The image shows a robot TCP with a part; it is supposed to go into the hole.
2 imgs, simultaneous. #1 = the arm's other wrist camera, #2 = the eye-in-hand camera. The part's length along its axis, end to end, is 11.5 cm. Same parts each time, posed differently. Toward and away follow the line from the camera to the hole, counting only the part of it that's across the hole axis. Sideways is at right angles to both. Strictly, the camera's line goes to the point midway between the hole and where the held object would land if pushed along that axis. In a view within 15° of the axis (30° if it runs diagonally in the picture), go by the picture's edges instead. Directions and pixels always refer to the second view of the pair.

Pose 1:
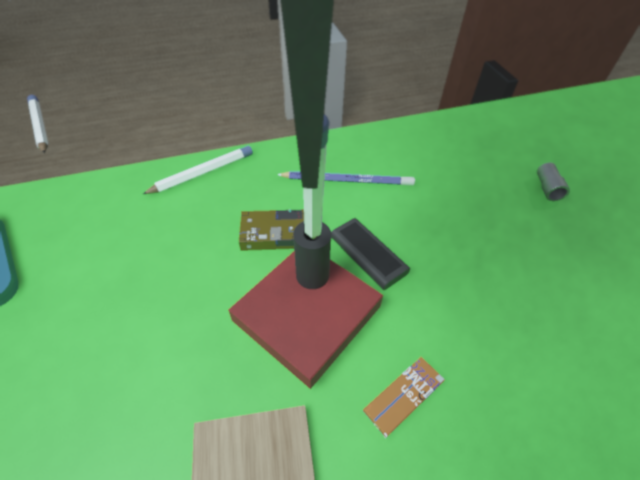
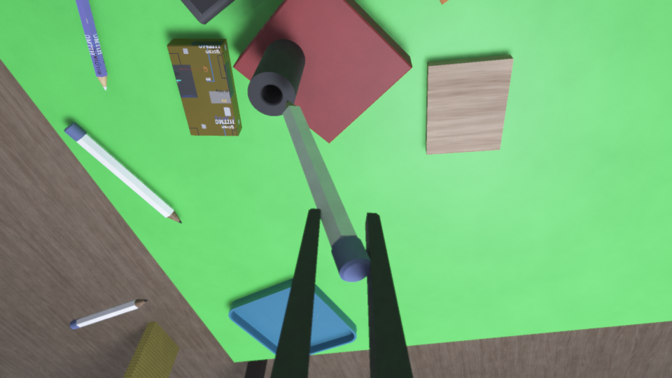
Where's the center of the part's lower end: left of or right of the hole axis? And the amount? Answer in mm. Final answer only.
9 mm right

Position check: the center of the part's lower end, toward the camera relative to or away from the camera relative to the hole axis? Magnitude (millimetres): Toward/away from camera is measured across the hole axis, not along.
4 mm toward
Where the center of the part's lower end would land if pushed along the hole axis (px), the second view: (289, 94)
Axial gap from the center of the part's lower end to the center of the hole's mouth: 7 mm

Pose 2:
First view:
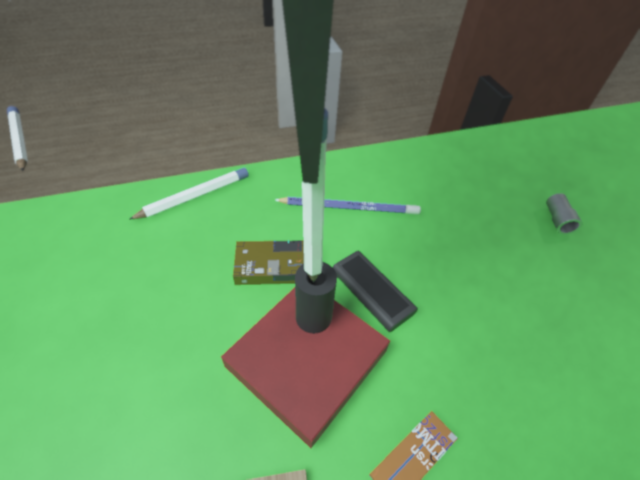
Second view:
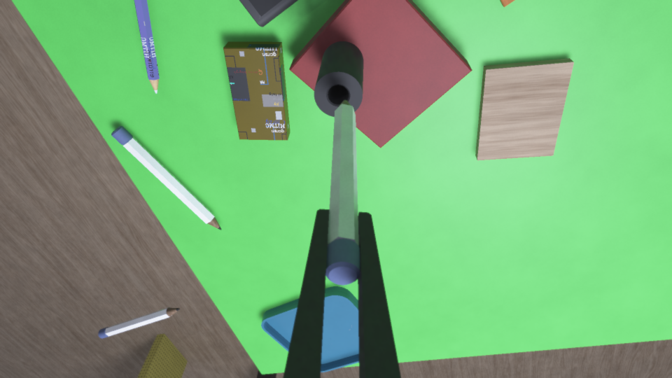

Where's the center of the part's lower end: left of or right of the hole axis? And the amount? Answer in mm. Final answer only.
4 mm right

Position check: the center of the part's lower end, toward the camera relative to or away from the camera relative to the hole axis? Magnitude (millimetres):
1 mm away

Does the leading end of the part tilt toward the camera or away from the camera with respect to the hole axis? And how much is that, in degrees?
2° toward
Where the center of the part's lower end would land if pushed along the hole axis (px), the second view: (345, 98)
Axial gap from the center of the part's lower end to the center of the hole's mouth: 1 mm
